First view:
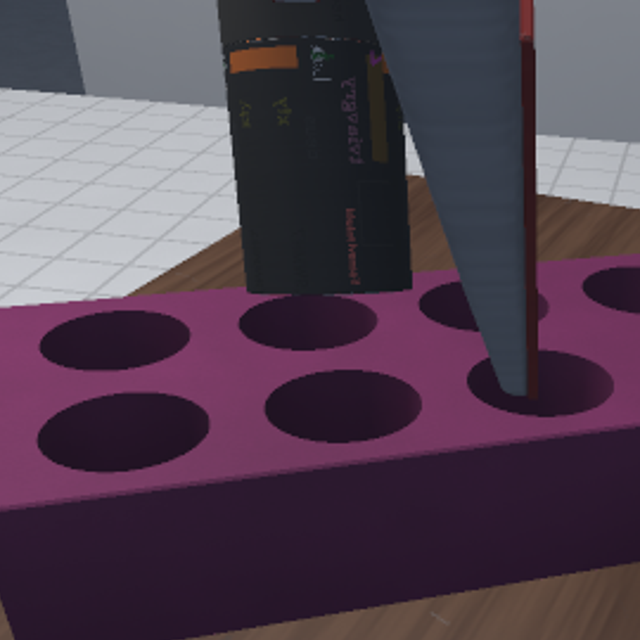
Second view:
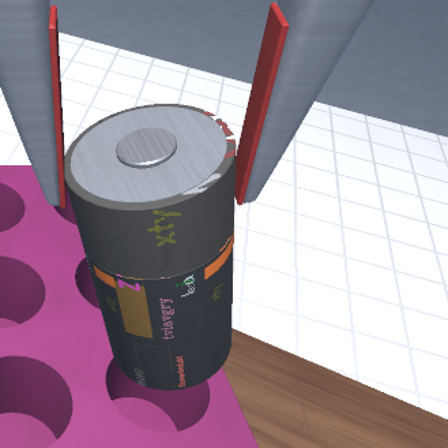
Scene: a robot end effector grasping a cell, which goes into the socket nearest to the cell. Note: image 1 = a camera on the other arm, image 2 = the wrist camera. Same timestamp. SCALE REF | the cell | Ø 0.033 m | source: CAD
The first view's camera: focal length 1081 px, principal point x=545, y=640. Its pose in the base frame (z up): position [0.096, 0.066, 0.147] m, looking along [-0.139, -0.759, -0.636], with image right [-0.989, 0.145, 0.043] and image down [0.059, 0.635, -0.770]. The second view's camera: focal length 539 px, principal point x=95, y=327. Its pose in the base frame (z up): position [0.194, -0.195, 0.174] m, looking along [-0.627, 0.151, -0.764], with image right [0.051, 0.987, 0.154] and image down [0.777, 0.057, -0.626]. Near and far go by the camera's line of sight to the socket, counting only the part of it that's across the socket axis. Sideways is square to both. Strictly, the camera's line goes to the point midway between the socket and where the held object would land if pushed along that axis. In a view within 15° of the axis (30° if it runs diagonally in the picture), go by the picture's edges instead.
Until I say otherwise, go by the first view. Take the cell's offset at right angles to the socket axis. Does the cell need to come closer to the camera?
Yes.
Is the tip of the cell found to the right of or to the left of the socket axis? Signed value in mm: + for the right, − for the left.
-0.8
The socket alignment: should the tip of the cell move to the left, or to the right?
right
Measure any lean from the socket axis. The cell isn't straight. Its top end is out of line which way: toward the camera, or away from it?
away
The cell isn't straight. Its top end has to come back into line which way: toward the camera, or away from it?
toward
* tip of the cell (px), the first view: x=330, y=291
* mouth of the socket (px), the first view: x=344, y=404
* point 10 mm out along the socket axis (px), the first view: x=340, y=360
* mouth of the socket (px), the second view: x=158, y=384
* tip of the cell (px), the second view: x=170, y=339
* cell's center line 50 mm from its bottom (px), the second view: x=152, y=196
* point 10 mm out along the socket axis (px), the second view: x=166, y=366
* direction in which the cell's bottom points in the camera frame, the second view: [0.18, 0.61, 0.77]
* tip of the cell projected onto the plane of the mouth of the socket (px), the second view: x=150, y=386
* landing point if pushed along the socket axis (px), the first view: x=339, y=398
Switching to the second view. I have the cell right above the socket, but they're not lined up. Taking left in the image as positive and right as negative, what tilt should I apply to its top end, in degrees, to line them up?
-17°
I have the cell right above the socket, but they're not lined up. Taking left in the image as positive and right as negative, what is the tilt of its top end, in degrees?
17°
